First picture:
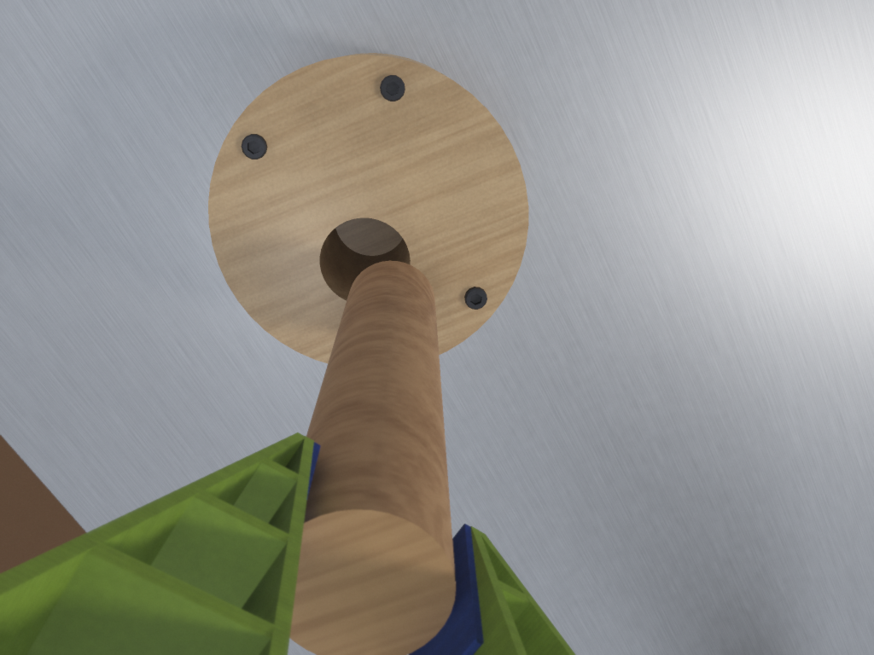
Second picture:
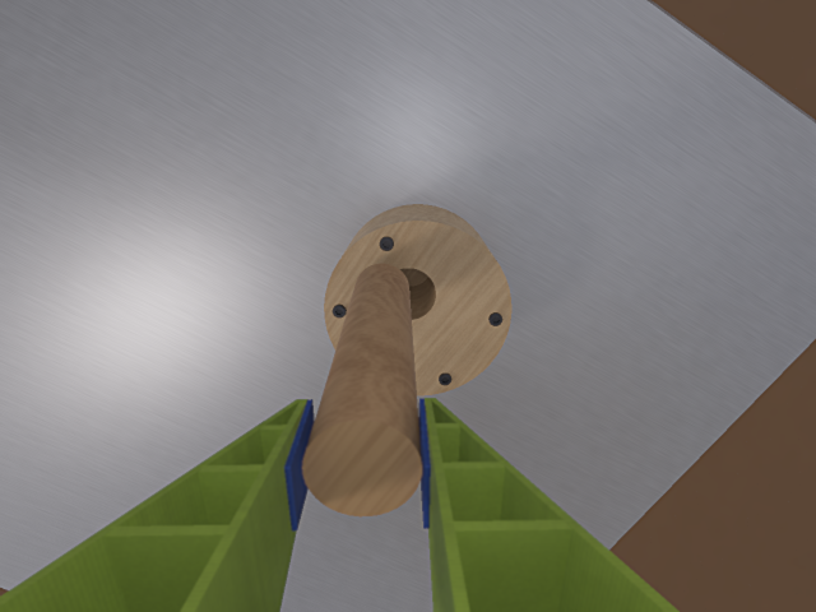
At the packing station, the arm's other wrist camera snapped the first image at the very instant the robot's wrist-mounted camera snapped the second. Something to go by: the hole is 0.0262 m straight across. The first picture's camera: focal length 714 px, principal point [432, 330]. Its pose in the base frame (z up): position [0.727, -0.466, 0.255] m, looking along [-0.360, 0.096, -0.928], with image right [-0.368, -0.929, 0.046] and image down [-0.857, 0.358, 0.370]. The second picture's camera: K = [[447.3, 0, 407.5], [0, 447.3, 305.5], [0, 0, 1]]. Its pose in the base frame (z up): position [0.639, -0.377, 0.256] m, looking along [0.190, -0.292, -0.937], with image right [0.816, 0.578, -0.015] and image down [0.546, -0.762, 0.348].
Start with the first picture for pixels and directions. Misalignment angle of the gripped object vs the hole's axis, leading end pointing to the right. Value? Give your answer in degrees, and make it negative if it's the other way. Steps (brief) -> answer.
Leading end at [391, 302]
50 mm back along its center line: [384, 373]
If it were straight, that would be at [390, 377]
The difference has a component of 6.6 px to the left
At about 4.51 px/mm, that's 6.6 / 4.51 = 1.5 mm
Its tail end leans asin(1.5 / 50) = 2° that way, so its leading end points to the right
Final answer: 2
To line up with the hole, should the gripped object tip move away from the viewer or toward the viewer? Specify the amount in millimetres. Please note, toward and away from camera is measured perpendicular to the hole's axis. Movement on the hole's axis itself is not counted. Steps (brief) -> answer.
The first picture: leading end at [391, 302], hole at [365, 262]
The second picture: leading end at [382, 289], hole at [408, 294]
Let g be the gap along the axis, d the offset away from the first picture's camera, and s the offset to the right in the first picture
s ≈ 8.5 mm
In the first picture it looks 10.3 mm out along the axis: 0.28 g + 0.96 d - 0.07 s = 10.3
In the second picture it looks -1.8 mm out along the axis: 0.32 g - 0.82 d + 0.47 s = -1.8
Solving: g = 6.3 mm, d = 9.5 mm
Final answer: Toward, 9.5 mm
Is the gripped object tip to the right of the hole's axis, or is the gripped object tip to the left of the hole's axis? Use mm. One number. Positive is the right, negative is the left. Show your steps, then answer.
Leading end at [391, 302], hole at [365, 262]
Gap along the axis ≈ 6.3 mm
Pushed straight in, it lands at [391, 295]
Its miss has a component of 29.3 px to the right
Scale that way ≈ 3.43 px/mm
Offset = 29.3 / 3.43 = 8.5 mm
Final answer: 8.5
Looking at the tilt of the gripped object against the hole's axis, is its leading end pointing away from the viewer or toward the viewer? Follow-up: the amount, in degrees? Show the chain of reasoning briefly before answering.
Leading end at [391, 302]
50 mm back along its center line: [384, 373]
If it were straight, that would be at [390, 377]
The difference has a component of 3.7 px toward the viewer
At about 4.08 px/mm, that's 3.7 / 4.08 = 0.9 mm
Its tail end leans asin(0.9 / 50) = 1° that way, so its leading end points away from the viewer
Final answer: Away, 1°
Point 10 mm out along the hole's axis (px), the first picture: [363, 272]
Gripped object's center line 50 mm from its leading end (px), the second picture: [377, 334]
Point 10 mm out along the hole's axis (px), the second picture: [408, 301]
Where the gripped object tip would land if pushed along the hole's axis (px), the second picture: [383, 285]
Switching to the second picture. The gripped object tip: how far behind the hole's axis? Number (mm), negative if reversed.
-2.9
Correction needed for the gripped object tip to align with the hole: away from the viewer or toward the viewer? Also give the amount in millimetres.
Away, 2.9 mm
